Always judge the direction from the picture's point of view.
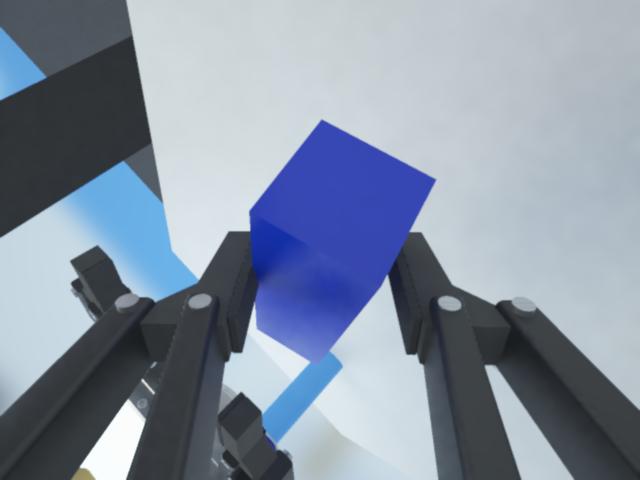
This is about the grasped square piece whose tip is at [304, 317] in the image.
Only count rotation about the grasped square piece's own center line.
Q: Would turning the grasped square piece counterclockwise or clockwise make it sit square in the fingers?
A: counterclockwise
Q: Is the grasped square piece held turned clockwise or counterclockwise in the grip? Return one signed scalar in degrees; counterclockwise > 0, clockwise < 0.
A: -28.8
